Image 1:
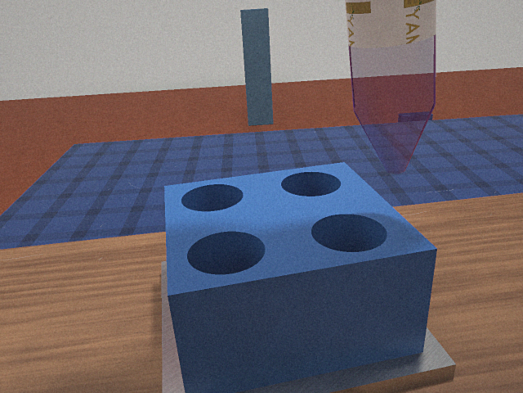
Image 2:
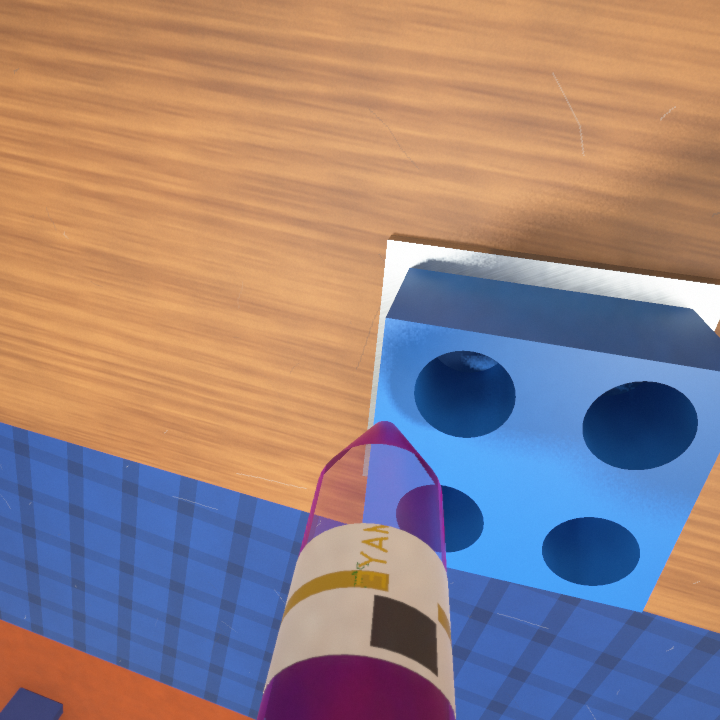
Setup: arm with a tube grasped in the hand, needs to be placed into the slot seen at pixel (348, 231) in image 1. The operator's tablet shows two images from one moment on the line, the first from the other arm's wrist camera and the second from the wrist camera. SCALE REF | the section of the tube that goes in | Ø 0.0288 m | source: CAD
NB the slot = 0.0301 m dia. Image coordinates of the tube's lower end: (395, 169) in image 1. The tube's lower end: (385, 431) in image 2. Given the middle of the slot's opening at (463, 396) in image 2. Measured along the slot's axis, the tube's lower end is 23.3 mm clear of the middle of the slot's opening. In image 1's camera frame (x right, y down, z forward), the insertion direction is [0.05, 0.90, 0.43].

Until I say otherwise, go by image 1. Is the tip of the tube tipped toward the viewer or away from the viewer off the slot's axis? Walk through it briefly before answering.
If it were straight, the tube would be seen about 68° from end-on
It's seen about 64° from end-on
Its rear end leans 68 - 64 = 4° toward the viewer, so its tip points away from the viewer
So: Away

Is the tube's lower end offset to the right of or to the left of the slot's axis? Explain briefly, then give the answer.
Tip at (395, 169), slot at (348, 231)
Gap along the axis ≈ 23.3 mm
Pushed straight in, it lands at (391, 221)
Its miss has a component of 42.3 px to the right
Scale that way ≈ 2.51 px/mm
Offset = 42.3 / 2.51 = 16.9 mm
So: Right

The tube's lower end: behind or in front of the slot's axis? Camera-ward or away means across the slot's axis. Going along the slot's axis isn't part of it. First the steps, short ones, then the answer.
Image 1: tip at (395, 169), slot at (348, 231)
Image 2: tip at (385, 431), slot at (463, 396)
Let g be the gap along the axis, d the offset away from image 1's camera, and s the offset to the right in image 1
s ≈ 16.8 mm
In image 1 it looks 25.1 mm out along the axis: 0.86 g + 0.51 d - 0.03 s = 25.1
In image 2 it looks -20.0 mm across the axis (right is positive): -0.52 d - 0.86 s = -20.0
Solving: g = 23.4 mm, d = 10.7 mm
So: Behind

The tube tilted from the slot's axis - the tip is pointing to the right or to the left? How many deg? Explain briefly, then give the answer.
Tip at (395, 169)
50 mm back along its center line: (390, 38)
If it were straight, that would be at (406, 35)
The difference has a component of 16.0 px to the left
At about 3.04 px/mm, that's 16.0 / 3.04 = 5.3 mm
Its rear end leans asin(5.3 / 50) = 6° that way, so its tip points to the right
So: 6 degrees right
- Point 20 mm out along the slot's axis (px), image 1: (350, 186)
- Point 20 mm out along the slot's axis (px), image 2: (460, 432)
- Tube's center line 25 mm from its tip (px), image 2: (379, 493)
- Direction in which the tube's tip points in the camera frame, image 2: [0.10, -0.45, 0.89]
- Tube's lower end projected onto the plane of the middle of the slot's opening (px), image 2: (398, 390)
